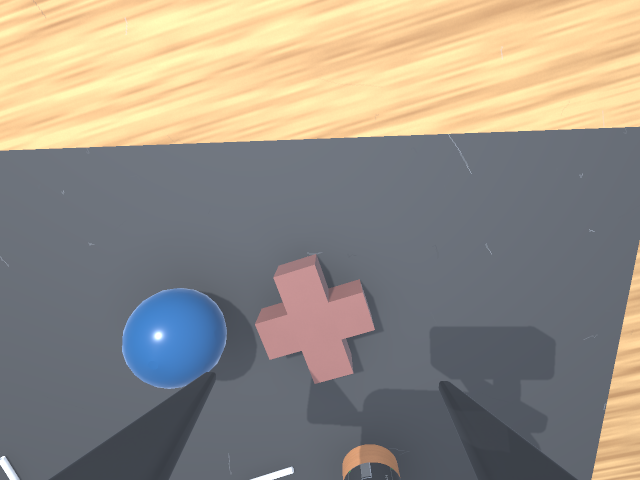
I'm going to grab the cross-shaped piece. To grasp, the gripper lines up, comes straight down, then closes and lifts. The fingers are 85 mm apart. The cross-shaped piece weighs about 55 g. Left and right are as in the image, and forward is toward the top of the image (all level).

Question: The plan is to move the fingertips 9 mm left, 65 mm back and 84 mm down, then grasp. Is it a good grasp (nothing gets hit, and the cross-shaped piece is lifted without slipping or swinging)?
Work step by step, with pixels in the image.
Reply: Open fingertips: [250, 381] and [378, 386]
Their height above the table: 8 mm
Way in: clear.
Between the pads: nothing. They close 7 mm to the side of it.
Answer: No

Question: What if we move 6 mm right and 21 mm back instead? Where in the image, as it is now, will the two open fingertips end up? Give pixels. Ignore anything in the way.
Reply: [234, 421] and [449, 430]

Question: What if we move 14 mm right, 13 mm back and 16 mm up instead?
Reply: [243, 439] and [491, 449]

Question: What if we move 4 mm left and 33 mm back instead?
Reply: [211, 446] and [421, 456]

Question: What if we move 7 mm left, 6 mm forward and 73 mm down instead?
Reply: [244, 288] and [389, 293]
